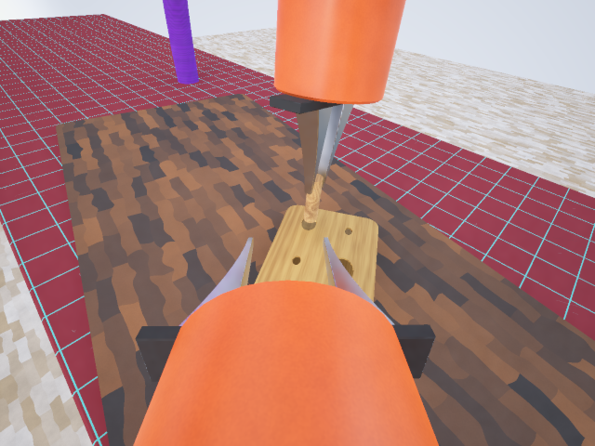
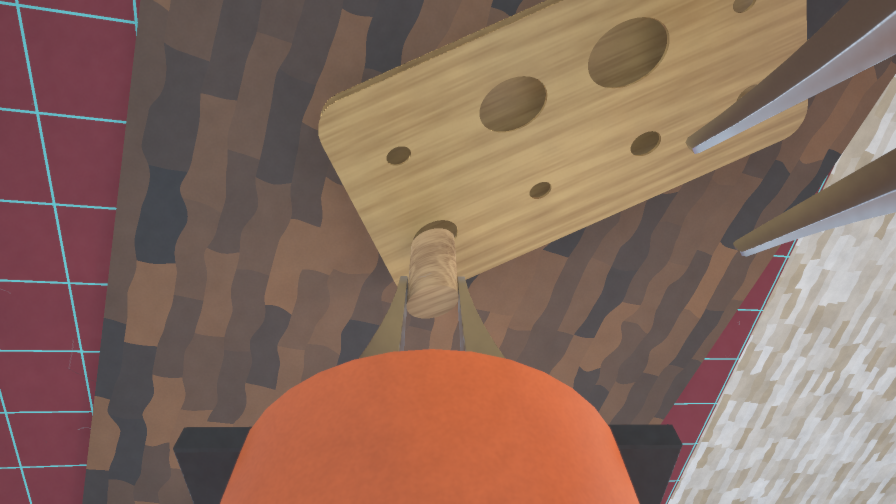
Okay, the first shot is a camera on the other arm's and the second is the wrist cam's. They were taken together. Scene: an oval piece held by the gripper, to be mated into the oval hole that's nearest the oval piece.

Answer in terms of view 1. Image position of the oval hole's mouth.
(308, 223)

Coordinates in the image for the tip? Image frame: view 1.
(310, 217)

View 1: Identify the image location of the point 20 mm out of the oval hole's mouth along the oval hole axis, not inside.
(310, 205)

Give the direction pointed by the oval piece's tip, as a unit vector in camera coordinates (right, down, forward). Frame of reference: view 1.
[-0.09, 0.84, 0.54]

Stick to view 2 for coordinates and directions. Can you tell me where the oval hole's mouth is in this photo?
(435, 236)

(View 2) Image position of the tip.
(432, 243)

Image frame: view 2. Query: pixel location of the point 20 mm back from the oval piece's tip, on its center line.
(432, 270)

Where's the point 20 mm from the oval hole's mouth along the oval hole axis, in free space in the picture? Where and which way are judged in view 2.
(444, 259)

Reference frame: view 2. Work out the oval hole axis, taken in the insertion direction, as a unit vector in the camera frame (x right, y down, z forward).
[-0.18, -0.44, 0.88]

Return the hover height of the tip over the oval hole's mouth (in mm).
5.1 mm

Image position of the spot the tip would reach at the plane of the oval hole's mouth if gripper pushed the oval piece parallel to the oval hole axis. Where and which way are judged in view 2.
(430, 237)

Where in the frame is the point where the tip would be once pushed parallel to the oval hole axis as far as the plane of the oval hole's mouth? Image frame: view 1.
(310, 222)

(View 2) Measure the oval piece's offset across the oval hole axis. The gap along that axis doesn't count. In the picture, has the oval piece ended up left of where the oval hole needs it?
Yes

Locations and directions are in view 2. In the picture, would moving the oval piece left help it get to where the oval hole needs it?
No

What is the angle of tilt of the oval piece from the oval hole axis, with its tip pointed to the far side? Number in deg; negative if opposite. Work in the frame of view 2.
0

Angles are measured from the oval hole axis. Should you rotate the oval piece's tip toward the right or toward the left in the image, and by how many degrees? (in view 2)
Toward the left, 10°

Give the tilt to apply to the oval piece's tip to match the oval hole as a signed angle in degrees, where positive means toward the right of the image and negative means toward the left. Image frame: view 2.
-10°

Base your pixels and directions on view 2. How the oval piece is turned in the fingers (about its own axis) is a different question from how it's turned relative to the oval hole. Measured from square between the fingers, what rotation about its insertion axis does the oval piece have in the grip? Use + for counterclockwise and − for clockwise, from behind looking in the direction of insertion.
24°

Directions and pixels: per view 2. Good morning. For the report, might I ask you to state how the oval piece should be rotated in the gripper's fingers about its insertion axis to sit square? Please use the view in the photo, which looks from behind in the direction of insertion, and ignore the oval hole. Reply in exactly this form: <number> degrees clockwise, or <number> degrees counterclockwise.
24 degrees clockwise

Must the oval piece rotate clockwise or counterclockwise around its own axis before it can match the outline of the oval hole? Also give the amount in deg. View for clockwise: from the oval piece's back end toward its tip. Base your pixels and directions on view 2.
Clockwise, 1°
